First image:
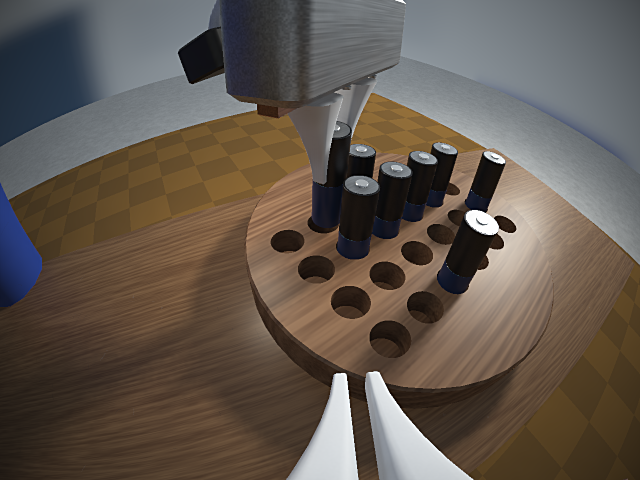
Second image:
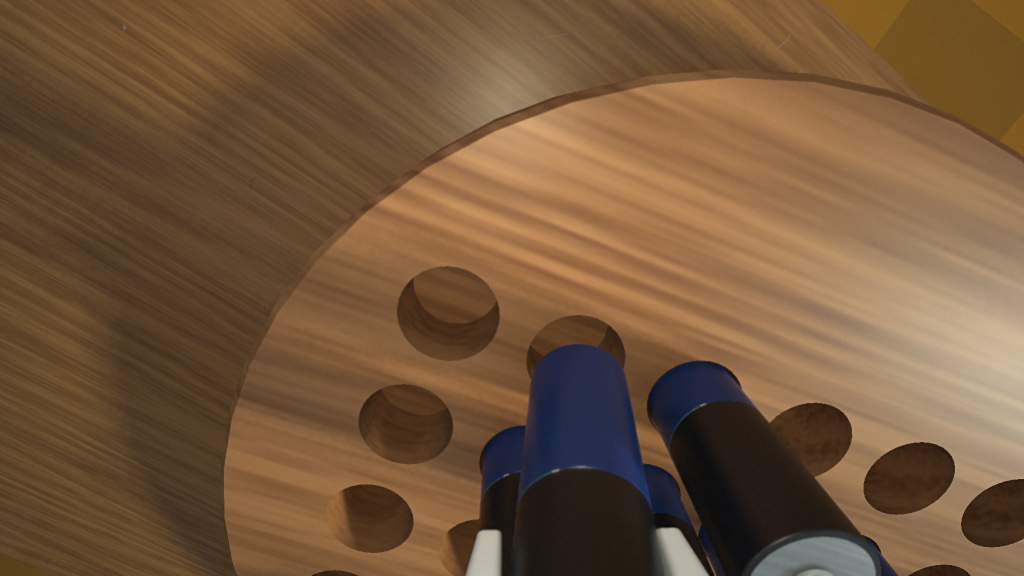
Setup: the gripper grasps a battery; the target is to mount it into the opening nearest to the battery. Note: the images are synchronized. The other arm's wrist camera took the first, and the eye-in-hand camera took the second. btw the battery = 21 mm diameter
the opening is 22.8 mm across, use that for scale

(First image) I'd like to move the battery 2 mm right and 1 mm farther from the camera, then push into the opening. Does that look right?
No. That move goes the wrong way. Swing the battery's back end 7° farther from the camera, pivoting on its leading end. Move the battery 2 mm left and 1 mm farther from the camera. Then push it straight in.

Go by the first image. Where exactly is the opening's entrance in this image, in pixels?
(323, 222)

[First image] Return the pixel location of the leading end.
(326, 217)

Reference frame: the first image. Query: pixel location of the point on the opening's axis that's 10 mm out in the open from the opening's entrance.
(323, 211)

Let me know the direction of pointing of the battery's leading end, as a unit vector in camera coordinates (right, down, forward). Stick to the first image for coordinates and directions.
[-0.03, 0.63, 0.77]

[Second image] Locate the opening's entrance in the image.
(575, 360)

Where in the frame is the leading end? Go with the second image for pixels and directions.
(578, 384)

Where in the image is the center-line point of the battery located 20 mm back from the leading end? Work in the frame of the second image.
(580, 447)

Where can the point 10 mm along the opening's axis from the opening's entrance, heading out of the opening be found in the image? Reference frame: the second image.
(581, 383)

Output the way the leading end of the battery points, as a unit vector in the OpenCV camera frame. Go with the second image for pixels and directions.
[0.10, -0.40, 0.91]

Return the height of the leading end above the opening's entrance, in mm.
6

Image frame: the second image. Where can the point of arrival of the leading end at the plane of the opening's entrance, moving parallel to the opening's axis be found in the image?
(574, 370)

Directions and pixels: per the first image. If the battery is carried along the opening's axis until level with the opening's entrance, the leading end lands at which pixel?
(326, 224)

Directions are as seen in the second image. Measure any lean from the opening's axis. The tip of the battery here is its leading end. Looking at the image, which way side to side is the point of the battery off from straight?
Right

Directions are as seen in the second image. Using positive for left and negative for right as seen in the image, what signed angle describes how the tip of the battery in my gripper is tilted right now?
-7°
